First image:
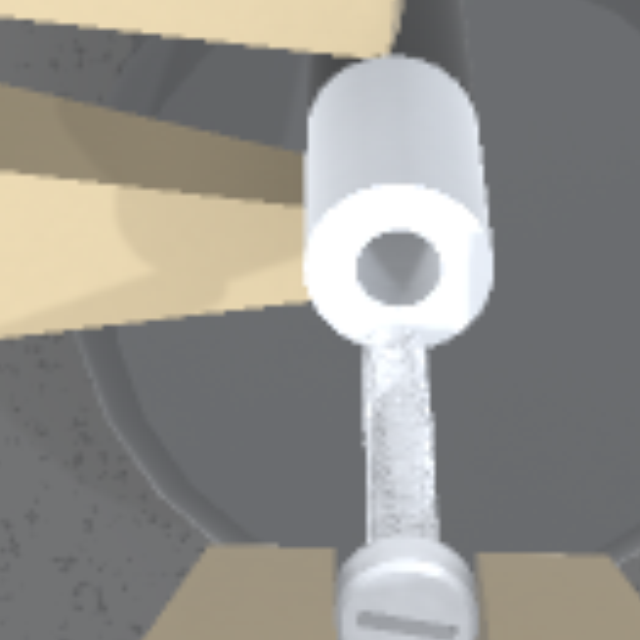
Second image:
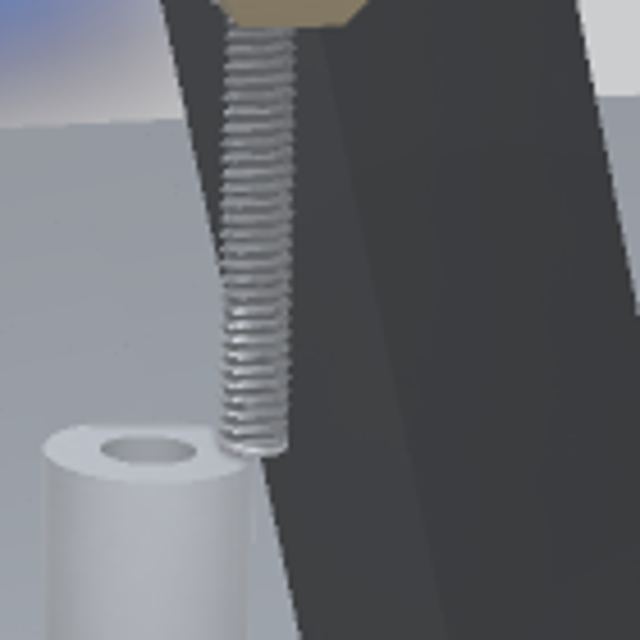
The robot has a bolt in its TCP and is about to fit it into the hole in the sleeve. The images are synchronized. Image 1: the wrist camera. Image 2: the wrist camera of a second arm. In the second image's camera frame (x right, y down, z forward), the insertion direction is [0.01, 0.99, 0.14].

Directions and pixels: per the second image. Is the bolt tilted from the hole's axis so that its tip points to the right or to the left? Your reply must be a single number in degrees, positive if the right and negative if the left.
0

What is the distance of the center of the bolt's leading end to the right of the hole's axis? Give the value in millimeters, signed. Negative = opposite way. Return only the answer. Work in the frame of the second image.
+4

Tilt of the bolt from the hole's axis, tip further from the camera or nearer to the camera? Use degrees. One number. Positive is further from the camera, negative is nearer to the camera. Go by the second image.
0
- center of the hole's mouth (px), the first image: [398, 268]
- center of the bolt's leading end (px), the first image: [395, 352]
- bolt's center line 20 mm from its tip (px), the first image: [406, 612]
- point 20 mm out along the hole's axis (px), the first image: [410, 516]
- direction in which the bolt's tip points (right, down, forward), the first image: [0.05, -0.32, 0.94]
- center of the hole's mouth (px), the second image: [148, 450]
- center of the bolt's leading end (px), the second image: [252, 446]
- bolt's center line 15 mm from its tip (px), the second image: [259, 91]
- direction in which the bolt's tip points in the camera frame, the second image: [0.01, 0.99, 0.14]
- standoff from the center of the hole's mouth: 0 mm
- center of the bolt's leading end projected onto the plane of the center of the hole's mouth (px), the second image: [252, 450]
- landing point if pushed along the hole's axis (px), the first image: [395, 350]

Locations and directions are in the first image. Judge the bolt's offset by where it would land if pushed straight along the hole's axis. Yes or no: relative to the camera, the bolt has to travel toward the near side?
Yes
